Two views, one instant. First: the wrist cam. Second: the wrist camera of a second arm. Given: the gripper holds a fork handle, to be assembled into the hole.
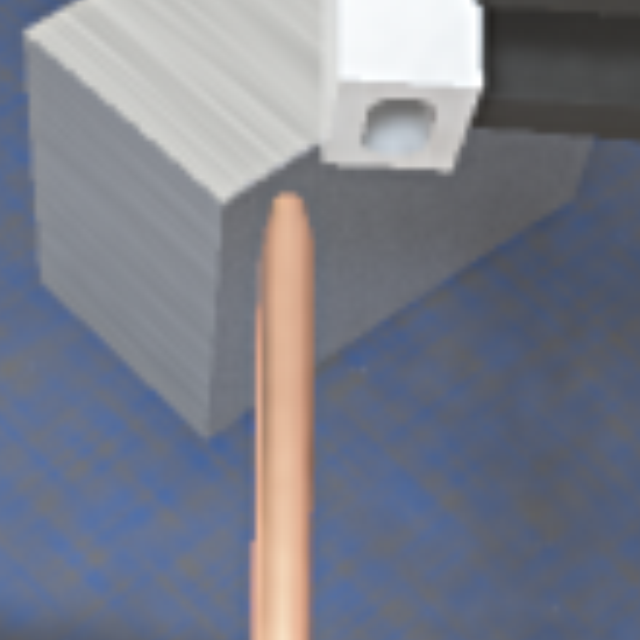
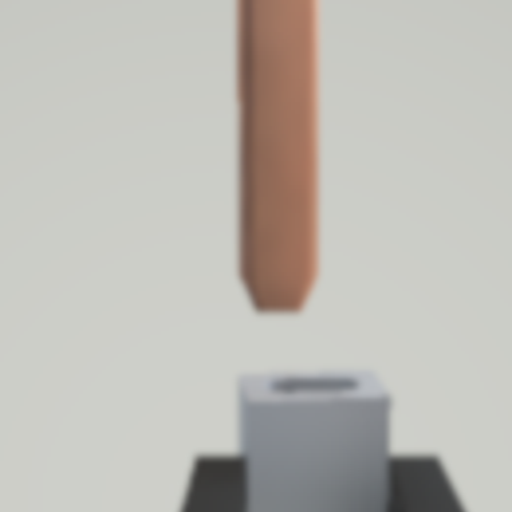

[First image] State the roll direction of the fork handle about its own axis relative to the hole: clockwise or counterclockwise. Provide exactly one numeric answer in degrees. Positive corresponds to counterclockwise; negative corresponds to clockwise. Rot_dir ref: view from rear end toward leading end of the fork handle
-2

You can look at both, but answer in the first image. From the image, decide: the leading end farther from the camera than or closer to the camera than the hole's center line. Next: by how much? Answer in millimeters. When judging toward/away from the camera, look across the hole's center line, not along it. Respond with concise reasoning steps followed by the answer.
The first image: leading end at (286, 209), hole at (398, 126)
The second image: leading end at (279, 311), hole at (312, 385)
Let g be the gap along the axis, d the offset away from the first image's camera, and s the offset to the right in the first image
s ≈ -8.2 mm
In the first image it looks 6.3 mm out along the axis: 0.9 g + 0.43 d + 0.01 s = 6.3
In the second image it looks -3.8 mm across the axis (right is positive): -0.97 d + 0.25 s = -3.8
Solving: g = 6.2 mm, d = 1.8 mm
=> Farther, 1.8 mm

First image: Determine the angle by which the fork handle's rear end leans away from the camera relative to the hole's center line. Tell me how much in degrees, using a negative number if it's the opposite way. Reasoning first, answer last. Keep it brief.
Leading end at (286, 209)
30 mm back along its center line: (282, 595)
If it were straight, that would be at (282, 595)
The difference has a component of 0.0 px closer to the camera
At about 2.93 px/mm, that's 0.0 / 2.93 = 0.0 mm
Its rear end leans asin(0.0 / 30) = 0° that way
=> 0

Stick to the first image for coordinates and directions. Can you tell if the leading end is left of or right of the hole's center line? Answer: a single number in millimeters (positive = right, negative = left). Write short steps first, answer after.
Leading end at (286, 209), hole at (398, 126)
Gap along the axis ≈ 6.2 mm
Pushed straight in, it lands at (286, 135)
Its miss has a component of 112.3 px left
Scale that way ≈ 13.69 px/mm
Offset = 112.3 / 13.69 = 8.2 mm
=> -8.2
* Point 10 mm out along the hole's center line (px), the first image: (399, 247)
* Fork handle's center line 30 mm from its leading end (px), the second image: (278, 40)
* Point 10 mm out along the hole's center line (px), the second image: (313, 294)
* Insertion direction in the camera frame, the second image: [0.01, 0.92, 0.39]
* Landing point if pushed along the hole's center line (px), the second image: (279, 364)

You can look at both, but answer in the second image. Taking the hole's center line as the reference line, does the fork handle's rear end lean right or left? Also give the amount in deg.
0 degrees

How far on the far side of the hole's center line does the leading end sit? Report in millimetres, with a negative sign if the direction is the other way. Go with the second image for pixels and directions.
7.5

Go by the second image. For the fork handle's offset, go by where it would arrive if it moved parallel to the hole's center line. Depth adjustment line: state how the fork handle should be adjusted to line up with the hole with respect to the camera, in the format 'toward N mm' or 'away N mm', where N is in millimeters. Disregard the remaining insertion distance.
toward 7.5 mm
